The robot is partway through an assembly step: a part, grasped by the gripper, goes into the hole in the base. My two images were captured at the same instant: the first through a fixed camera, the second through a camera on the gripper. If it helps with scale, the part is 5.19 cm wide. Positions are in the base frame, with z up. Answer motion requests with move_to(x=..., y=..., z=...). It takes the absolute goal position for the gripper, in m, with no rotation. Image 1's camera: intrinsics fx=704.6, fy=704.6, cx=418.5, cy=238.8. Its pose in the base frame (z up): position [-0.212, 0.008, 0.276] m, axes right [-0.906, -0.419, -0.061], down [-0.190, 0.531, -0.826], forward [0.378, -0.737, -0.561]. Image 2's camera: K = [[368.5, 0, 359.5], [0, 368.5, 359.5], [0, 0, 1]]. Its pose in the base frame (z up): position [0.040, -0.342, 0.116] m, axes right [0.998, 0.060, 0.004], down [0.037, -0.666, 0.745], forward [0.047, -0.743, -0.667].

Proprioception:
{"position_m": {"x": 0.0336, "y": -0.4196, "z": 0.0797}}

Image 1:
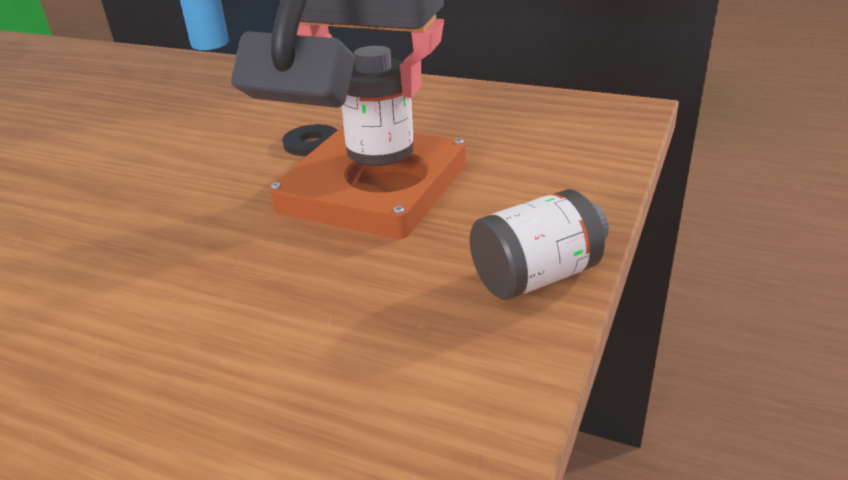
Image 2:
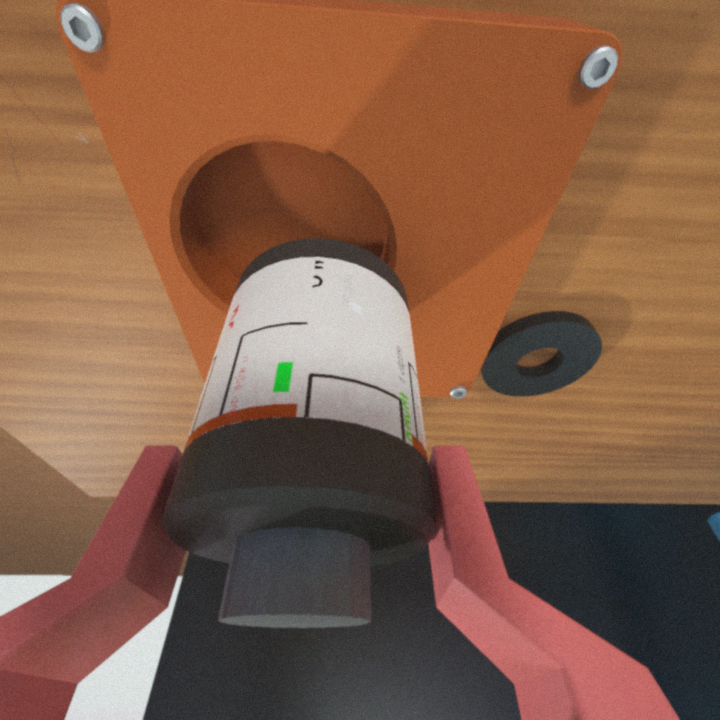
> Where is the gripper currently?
{"x": 0.0336, "y": -0.4196, "z": 0.0797}
